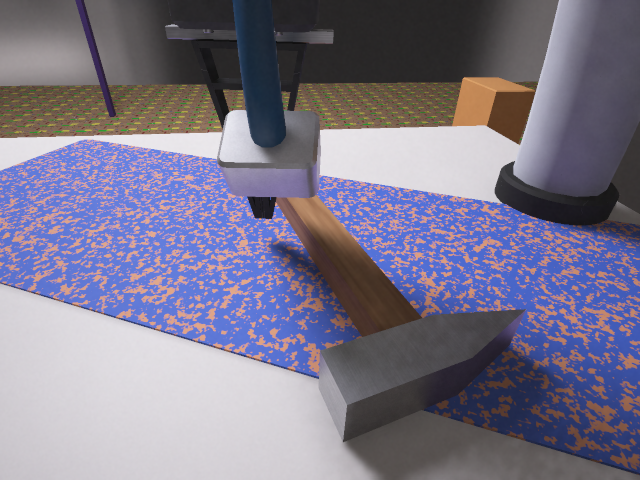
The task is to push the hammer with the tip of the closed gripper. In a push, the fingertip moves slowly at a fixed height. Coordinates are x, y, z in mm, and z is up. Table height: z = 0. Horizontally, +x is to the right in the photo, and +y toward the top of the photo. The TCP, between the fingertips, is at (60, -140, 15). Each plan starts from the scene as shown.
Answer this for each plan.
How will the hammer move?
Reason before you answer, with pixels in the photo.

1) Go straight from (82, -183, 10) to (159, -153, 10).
Center of mass: (392, 333)
Path: (292, 261) to (408, 237)
Looking along the push, its line passes 72 mm left of the center of mass.
Pushing on the left turns it clockwise.
Answer: It slides, and turns clockwise by about 40° (seen from above).

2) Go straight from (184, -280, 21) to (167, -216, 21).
Center of mass: (392, 333)
Path: (546, 401) to (450, 286)
Looking along the push, its line passes 38 mm right of the center of mass.
Pushing on the right turns it counterclockwise.
Answer: It slides, and turns counterclockwise by about 35° (seen from above).

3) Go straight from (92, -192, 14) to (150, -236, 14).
Center of mass: (392, 333)
Path: (307, 266) to (424, 323)
Looking along the push, its line passes 14 mm left of the center of mass.
Pushing on the left turns it clockwise.
Answer: It slides, and turns clockwise by about 40° (seen from above).

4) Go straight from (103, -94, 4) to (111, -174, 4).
Center of mass: (392, 333)
Path: (324, 201) to (338, 261)
Looking along the push, its line passes 16 mm right of the center of mass.
Pushing on the right turns it counterclockwise.
Answer: It slides, and turns counterclockwise by about 10° (seen from above).

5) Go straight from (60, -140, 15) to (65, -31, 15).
Center of mass: (392, 333)
Path: (264, 217) to (284, 158)
Looking along the push, its line passes 79 mm left of the center of mass.
Pushing on the left turns it clockwise.
Answer: It slides, and turns clockwise by about 10° (seen from above).

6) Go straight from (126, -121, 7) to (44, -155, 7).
Center of mass: (392, 333)
Path: (355, 215) to (238, 238)
Looking along the push, its line passes 114 mm right of the center of mass.
Pushing on the right turns it counterclockwise.
Answer: It slides, and turns counterclockwise by about 30° (seen from above).
